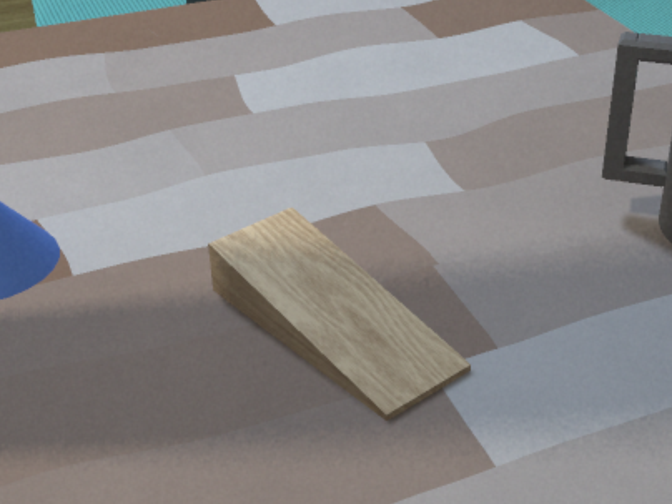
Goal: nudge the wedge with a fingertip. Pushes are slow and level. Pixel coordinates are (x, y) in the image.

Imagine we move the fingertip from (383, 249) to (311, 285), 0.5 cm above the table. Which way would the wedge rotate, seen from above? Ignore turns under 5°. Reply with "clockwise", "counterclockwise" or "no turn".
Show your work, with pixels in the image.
In the image, it goes mostly left.
The center of mass is at (313, 297). Projected to the push's height, it's at (313, 303).
The push's line passes above the center of mass.
Pushing left, above the center of mass, turns it counterclockwise.
Answer: counterclockwise
